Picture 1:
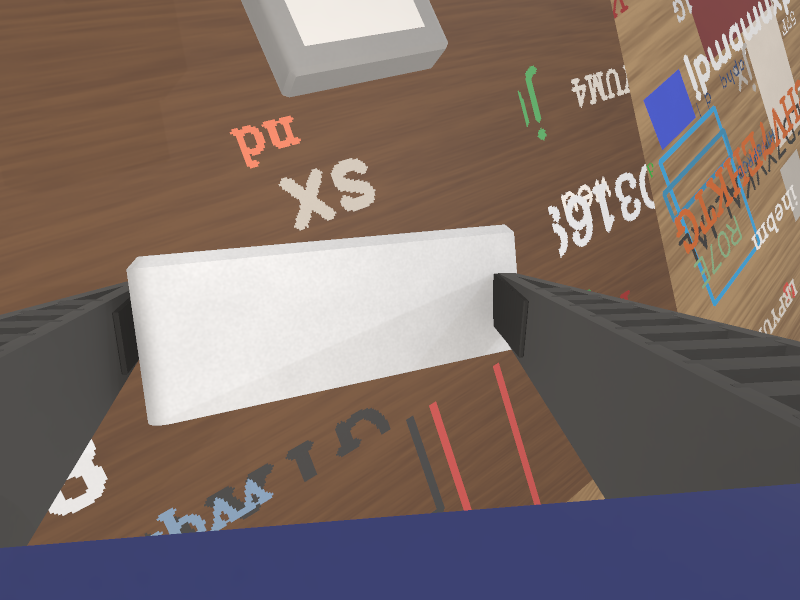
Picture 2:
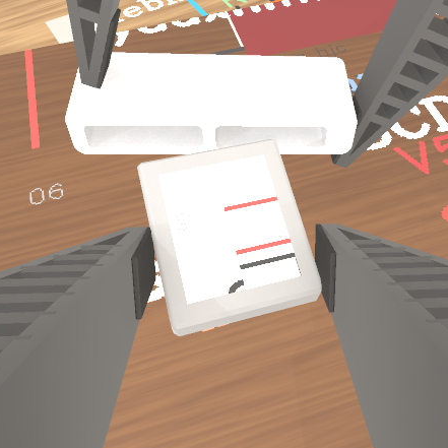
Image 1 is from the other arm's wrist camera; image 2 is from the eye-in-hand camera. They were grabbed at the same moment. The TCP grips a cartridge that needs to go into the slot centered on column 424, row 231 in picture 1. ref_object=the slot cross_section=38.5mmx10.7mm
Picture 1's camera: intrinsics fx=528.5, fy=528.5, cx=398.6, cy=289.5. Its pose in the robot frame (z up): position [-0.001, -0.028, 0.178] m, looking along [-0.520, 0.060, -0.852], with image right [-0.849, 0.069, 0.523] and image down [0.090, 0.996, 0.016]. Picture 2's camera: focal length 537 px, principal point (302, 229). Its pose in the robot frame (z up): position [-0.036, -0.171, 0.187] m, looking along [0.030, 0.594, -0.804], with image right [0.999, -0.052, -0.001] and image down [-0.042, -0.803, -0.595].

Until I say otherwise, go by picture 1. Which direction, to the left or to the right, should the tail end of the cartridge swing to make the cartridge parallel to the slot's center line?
right
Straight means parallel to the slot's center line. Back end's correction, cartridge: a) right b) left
a
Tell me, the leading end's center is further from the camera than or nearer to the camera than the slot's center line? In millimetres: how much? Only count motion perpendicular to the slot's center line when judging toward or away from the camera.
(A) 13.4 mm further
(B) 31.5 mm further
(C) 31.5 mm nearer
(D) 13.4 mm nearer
C
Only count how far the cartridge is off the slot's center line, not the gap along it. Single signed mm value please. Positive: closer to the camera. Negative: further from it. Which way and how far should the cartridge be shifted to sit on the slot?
-31.5
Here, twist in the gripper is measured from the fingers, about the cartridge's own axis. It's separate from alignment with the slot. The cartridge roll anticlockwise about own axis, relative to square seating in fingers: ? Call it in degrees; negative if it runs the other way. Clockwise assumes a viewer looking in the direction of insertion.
-2
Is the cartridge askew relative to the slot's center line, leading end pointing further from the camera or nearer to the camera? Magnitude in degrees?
nearer, 7°
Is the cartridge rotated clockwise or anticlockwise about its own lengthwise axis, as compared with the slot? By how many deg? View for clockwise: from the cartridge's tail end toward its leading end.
0°
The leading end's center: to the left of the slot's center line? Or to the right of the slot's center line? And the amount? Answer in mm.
left, 9.2 mm
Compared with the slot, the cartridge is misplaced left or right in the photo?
Left
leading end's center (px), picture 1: (370, 72)
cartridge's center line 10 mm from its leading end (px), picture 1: (351, 28)
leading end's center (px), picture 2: (208, 157)
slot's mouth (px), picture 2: (145, 137)
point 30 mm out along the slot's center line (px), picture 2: (136, 205)
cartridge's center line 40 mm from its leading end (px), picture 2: (245, 295)
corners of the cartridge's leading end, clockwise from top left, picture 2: (140, 162), (271, 138), (269, 152), (144, 176)
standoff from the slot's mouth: 33.3 mm
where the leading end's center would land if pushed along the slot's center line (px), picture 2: (210, 80)
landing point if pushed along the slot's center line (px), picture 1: (386, 233)
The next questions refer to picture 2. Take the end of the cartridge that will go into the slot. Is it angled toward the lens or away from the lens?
Toward the lens
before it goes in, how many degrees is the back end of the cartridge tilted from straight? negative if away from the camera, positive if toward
-13°
